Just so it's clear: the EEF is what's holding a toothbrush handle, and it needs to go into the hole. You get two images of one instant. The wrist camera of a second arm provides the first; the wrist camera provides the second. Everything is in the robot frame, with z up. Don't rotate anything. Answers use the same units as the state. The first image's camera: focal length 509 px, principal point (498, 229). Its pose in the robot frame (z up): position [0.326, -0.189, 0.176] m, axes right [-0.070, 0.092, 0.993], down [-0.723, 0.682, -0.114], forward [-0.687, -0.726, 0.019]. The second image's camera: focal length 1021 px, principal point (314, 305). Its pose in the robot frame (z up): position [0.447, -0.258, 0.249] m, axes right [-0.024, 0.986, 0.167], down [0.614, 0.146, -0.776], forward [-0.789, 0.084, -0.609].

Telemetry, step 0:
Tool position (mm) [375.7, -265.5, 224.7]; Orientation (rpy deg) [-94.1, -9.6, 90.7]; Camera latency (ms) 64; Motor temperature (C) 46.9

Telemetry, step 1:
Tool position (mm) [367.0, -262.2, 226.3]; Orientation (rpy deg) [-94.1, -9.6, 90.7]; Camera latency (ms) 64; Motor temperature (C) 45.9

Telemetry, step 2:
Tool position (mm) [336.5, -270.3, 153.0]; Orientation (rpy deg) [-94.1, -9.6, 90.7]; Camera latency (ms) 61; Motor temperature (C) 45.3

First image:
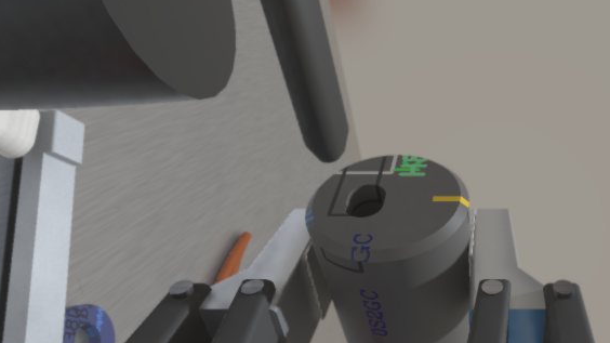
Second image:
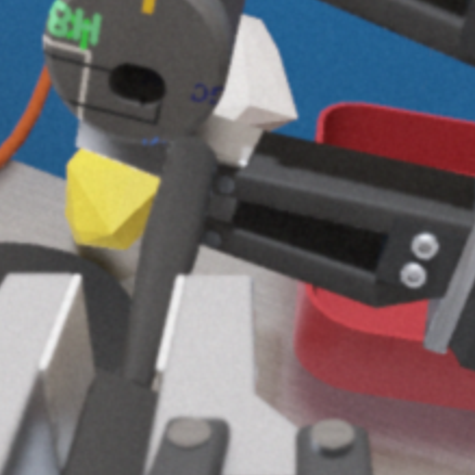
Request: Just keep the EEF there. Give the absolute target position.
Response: [336.5, -270.3, 153.0]
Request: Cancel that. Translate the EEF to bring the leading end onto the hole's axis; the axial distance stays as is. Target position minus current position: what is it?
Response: [0.0, -14.9, 0.5]
